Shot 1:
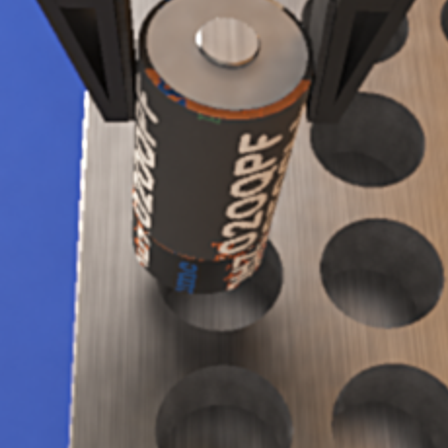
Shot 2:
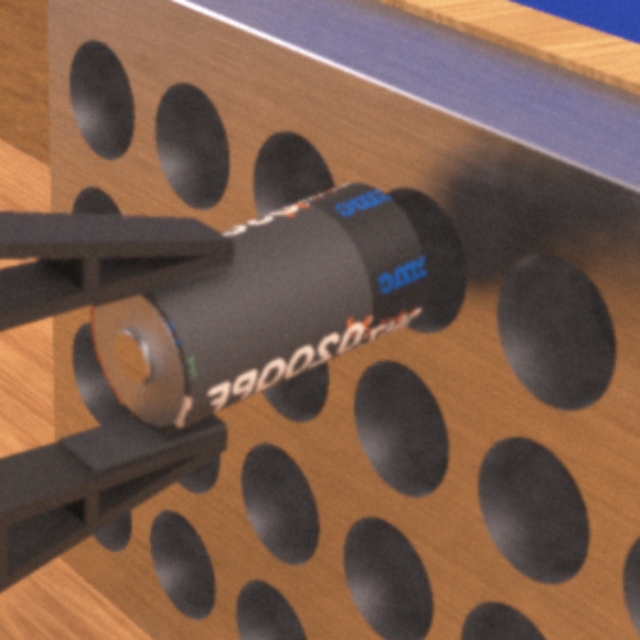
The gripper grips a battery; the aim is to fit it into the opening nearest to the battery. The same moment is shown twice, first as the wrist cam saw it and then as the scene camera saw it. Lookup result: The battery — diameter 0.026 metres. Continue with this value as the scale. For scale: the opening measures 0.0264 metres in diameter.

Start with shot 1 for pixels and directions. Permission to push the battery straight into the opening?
No. Tilt the battery's tail end 5° to the left and 3° toward the viewer, pivoting on its tip. Shift the battery 4.5 mm to the right and 1.6 mm toward the viewer. Then guide it straight in.
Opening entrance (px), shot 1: x=220, y=272
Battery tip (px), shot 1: x=198, y=237
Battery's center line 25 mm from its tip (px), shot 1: x=211, y=156
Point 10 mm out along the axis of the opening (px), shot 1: x=221, y=248
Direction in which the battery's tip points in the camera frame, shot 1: [-0.14, 0.44, 0.89]
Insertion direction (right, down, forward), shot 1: [-0.05, 0.40, 0.92]
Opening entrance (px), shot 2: x=414, y=261
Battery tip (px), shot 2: x=374, y=255
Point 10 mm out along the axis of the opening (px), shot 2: x=371, y=273
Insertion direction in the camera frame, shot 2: [0.78, -0.24, 0.57]
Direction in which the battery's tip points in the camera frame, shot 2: [0.76, -0.33, 0.56]
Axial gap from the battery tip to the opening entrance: 11.2 mm
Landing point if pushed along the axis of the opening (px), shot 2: x=423, y=241
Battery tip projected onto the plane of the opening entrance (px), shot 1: x=198, y=265

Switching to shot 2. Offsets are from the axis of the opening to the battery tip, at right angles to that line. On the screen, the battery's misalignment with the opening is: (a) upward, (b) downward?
(a) upward
